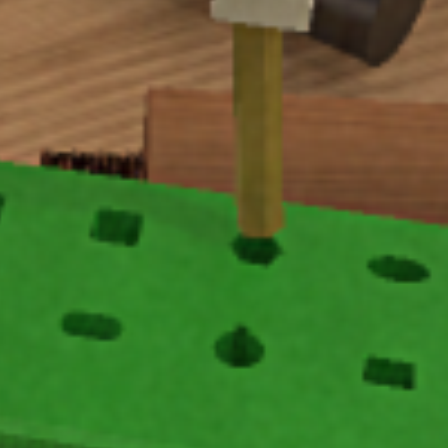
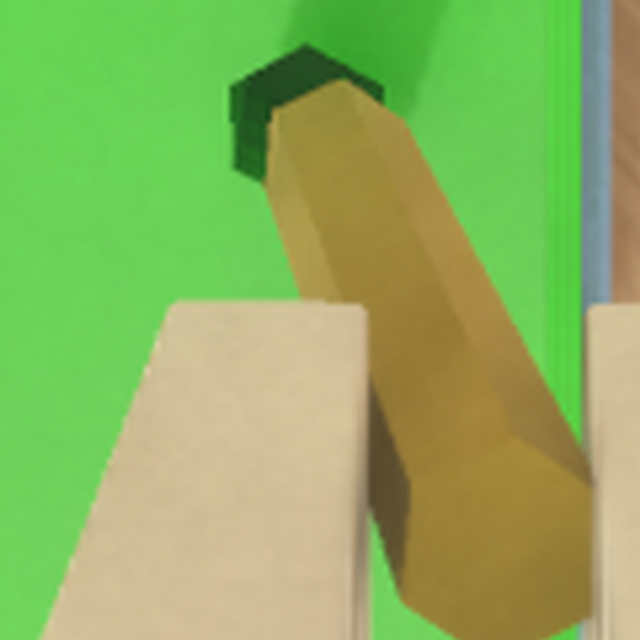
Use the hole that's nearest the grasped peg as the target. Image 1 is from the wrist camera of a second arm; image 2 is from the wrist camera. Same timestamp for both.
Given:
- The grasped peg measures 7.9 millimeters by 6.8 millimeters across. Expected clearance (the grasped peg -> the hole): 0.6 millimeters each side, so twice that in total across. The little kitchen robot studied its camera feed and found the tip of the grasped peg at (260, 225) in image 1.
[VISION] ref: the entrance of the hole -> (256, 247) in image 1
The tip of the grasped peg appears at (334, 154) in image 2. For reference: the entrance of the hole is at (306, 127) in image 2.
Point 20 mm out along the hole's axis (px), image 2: (285, 293)
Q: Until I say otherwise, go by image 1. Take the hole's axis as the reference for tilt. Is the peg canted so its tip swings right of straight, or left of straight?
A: Right
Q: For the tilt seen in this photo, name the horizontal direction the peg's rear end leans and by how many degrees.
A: Left, 8°
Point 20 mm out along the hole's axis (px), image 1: (270, 155)
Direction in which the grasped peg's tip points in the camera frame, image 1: [0.09, 0.77, 0.63]
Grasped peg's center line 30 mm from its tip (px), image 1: (257, 61)
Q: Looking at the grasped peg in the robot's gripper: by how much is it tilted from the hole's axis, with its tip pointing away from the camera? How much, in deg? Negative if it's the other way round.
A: -9
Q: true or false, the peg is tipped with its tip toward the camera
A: true
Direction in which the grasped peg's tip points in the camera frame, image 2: [-0.10, -0.03, 0.99]
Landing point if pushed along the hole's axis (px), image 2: (337, 127)
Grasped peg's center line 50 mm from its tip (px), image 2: (483, 500)
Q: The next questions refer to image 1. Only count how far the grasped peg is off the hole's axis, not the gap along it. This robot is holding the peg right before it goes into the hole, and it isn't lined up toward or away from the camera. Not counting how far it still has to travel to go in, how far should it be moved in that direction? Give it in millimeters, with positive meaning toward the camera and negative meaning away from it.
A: +2 mm
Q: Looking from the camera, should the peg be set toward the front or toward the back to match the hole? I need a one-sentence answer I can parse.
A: It should be set toward the front.
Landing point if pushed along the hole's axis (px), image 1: (257, 241)
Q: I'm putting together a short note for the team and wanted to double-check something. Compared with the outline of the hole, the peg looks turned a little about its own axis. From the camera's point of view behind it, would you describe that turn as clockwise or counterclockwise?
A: Clockwise
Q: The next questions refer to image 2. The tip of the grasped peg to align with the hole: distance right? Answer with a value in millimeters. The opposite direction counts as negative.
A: -2
